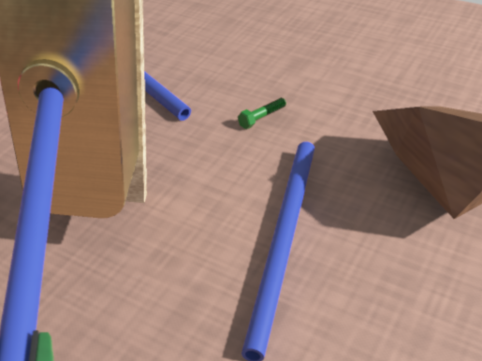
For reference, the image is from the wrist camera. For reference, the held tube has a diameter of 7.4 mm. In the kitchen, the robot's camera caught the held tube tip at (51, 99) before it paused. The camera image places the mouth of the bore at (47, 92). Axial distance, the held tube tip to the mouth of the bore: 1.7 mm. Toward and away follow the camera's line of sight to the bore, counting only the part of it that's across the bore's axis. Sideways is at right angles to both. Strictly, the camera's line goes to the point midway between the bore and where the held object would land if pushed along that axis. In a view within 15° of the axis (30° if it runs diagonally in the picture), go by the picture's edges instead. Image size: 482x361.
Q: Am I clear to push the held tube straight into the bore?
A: No. Swing the held tube's rear end 9° left and 7° away from the camera, pivoting on its tip. Shift the held tube 1.9 mm left. Then slide it straight in.
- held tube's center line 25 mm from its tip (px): (44, 145)
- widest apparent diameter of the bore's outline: 26 px
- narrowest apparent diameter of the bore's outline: 20 px
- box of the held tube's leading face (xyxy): [39, 88, 63, 109]
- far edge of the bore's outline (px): (42, 101)
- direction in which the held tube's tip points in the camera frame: [0.00, -0.71, 0.71]
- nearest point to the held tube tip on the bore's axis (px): (45, 95)
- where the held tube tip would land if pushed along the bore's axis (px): (52, 95)
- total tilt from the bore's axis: 11°
